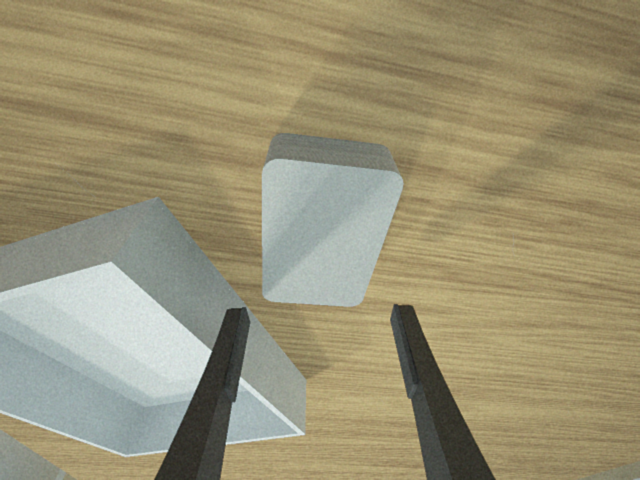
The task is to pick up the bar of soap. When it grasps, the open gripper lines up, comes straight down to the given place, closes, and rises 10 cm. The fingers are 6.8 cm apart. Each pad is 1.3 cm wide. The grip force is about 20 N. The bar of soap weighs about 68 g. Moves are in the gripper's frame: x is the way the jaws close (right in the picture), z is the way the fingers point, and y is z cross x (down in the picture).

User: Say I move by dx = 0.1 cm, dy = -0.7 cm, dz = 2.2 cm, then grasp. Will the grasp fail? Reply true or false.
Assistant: false
